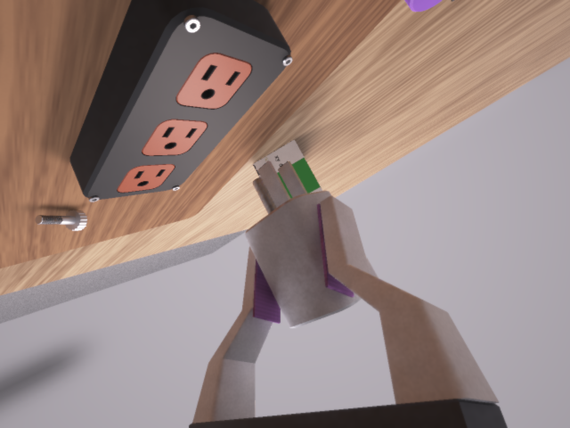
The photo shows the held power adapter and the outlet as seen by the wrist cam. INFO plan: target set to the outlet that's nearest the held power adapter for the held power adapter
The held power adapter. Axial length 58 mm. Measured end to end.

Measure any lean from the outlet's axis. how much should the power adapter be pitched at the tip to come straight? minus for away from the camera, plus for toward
+2.2°
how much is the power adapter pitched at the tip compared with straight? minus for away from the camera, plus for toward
-2.2°
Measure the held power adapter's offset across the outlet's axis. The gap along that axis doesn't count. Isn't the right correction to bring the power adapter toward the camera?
Yes
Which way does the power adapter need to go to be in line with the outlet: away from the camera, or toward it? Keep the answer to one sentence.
It needs to go toward the camera.
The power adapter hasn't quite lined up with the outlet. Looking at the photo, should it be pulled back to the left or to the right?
It should be pulled back to the left.
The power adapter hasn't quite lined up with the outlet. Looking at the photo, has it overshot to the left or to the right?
It has overshot to the right.
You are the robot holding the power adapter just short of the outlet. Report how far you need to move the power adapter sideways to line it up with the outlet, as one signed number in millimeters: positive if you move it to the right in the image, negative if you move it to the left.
-1.8 mm
